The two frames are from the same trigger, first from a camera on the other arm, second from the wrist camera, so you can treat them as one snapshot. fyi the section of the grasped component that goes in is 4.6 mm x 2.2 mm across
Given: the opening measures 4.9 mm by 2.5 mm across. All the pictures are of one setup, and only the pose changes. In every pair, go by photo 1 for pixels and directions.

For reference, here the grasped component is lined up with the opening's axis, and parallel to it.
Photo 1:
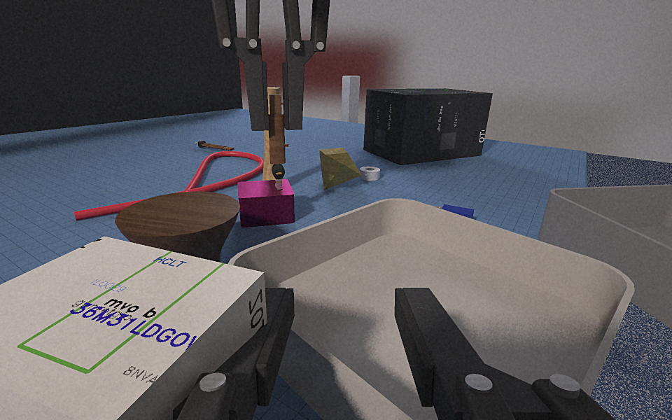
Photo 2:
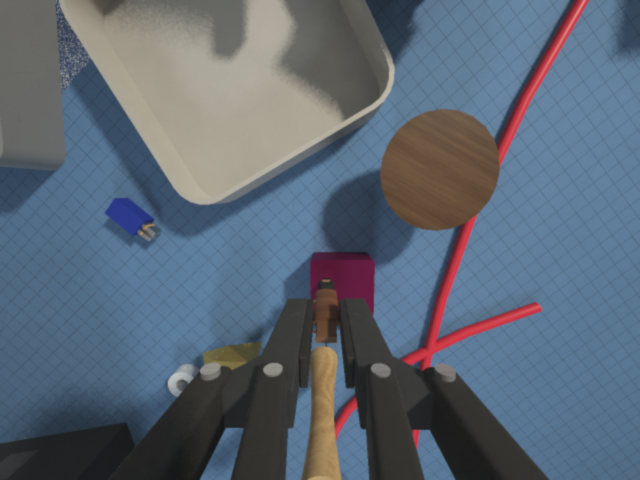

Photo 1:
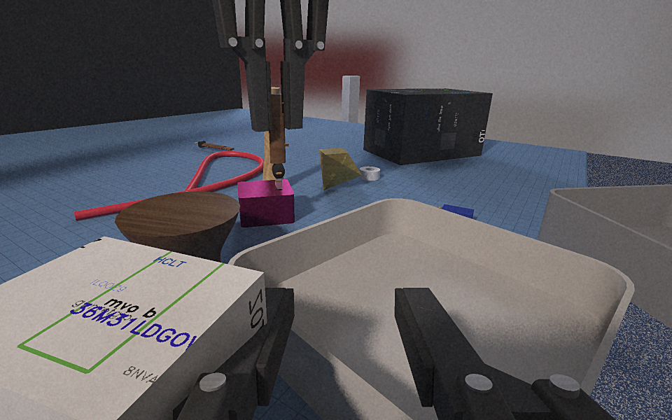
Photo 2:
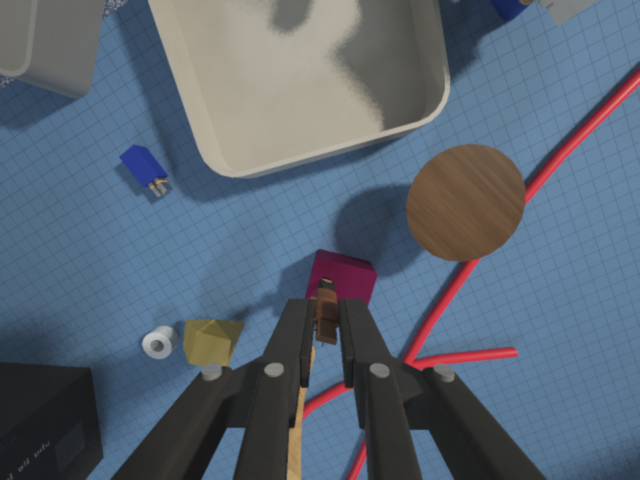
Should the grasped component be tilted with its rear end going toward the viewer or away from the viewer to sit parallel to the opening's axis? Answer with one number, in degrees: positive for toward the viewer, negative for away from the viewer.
-2
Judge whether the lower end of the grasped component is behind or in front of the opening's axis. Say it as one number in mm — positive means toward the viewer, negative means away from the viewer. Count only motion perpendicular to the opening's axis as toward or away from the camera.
0.0
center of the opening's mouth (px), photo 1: [278, 189]
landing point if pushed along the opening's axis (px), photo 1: [279, 189]
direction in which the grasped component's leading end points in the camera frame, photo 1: [-0.03, 0.91, 0.41]

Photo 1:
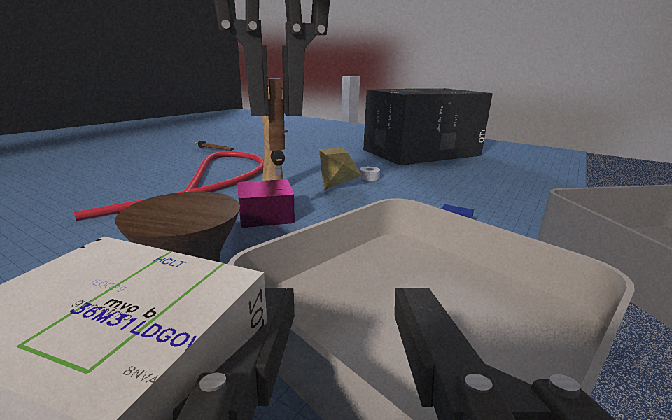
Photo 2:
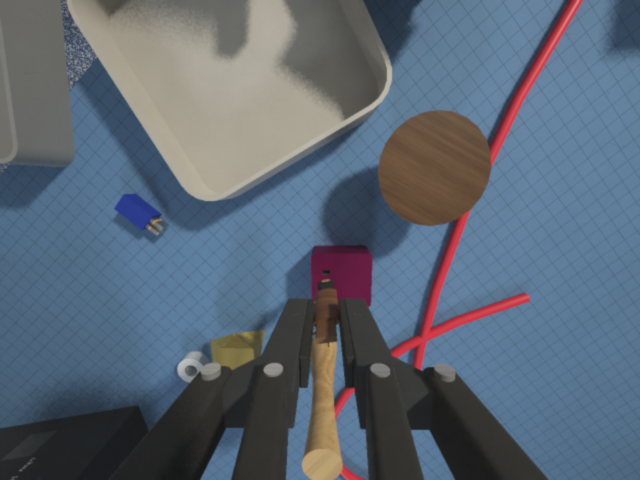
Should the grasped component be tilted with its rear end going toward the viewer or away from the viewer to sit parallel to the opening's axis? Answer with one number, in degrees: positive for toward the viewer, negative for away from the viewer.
-2
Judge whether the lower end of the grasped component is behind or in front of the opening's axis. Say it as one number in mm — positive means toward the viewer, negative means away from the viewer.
-1.6
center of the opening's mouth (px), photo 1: [278, 189]
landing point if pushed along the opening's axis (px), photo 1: [278, 189]
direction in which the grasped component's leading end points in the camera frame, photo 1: [-0.03, 0.91, 0.41]

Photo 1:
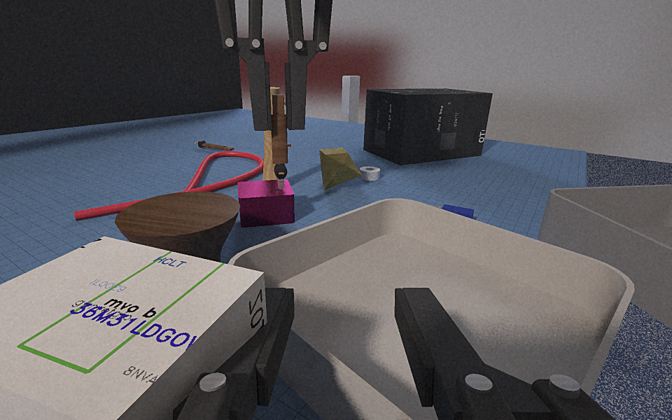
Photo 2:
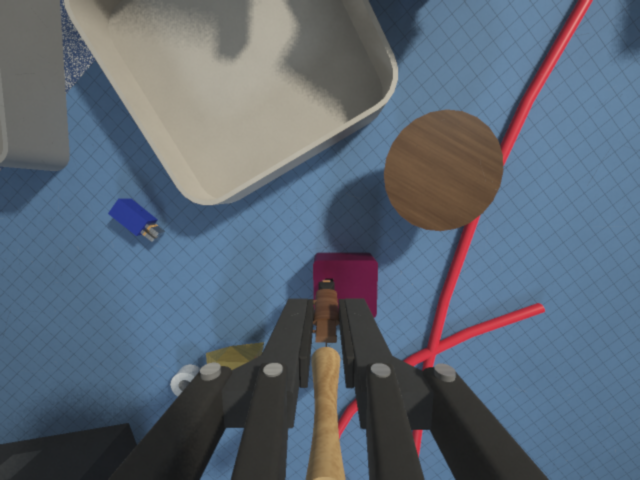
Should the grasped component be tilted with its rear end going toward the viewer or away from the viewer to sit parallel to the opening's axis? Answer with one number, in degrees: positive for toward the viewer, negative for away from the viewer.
0
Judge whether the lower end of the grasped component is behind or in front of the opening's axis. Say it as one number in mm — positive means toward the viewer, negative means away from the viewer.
-0.2
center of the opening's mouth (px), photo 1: [278, 189]
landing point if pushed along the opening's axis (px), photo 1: [281, 189]
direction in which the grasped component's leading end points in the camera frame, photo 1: [-0.03, 0.92, 0.39]

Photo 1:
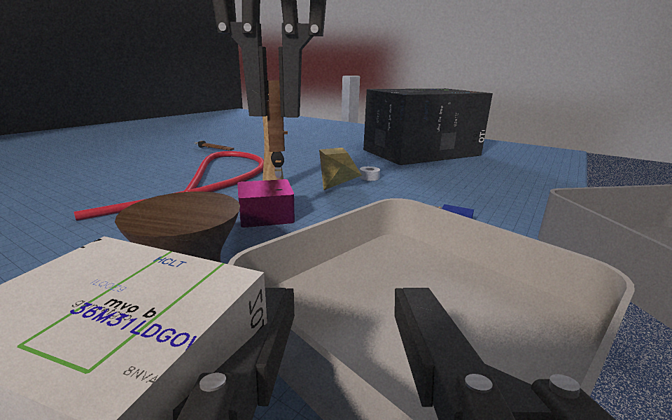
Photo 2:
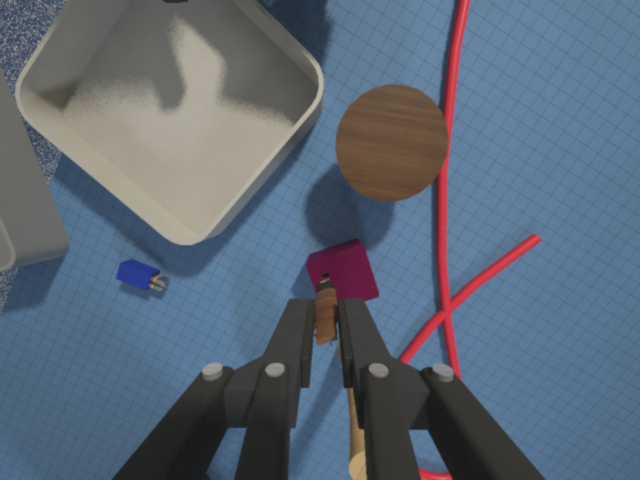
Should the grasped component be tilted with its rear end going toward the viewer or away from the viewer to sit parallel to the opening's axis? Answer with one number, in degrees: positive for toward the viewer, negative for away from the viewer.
0
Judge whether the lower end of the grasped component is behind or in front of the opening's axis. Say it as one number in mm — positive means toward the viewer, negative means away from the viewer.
-0.1
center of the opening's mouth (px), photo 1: [278, 189]
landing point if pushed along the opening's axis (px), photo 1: [278, 189]
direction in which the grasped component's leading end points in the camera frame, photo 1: [-0.01, 0.92, 0.39]
